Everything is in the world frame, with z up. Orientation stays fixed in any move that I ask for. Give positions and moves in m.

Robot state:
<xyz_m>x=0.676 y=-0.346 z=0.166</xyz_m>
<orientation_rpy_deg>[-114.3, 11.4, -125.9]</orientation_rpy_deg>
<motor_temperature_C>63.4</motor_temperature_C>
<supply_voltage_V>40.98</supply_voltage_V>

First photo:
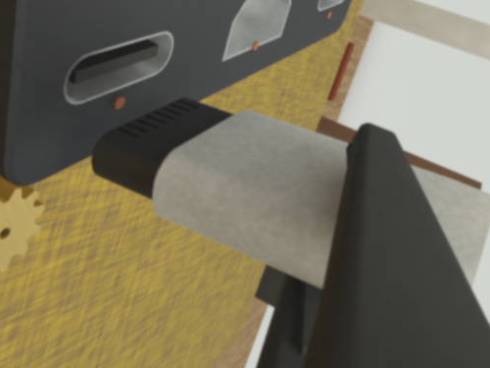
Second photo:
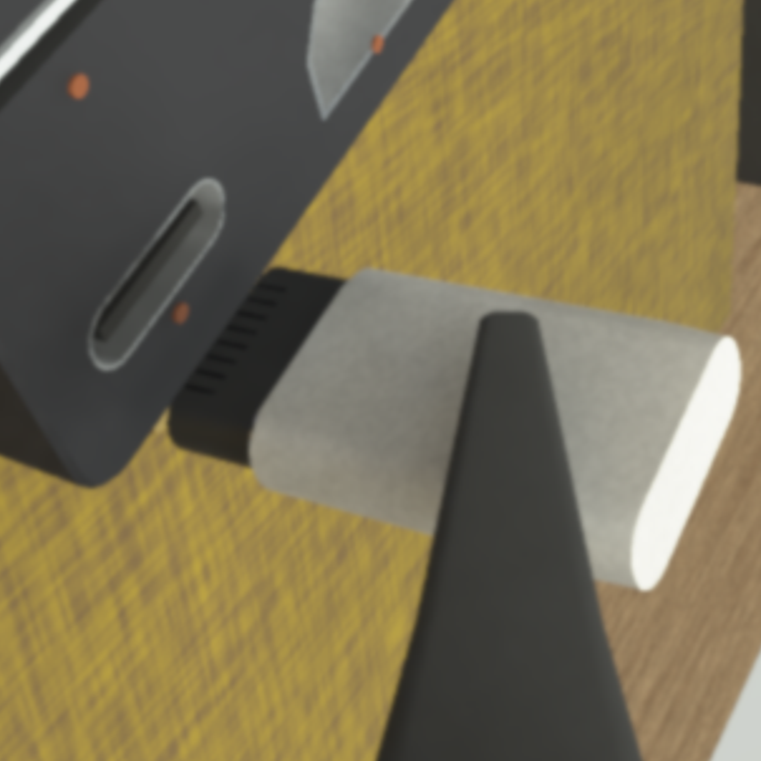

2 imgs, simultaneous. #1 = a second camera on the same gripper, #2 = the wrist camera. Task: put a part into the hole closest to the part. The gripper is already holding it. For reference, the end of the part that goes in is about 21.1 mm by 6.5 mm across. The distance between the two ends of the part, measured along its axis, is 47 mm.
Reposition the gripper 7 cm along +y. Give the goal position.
x=0.676 y=-0.276 z=0.166
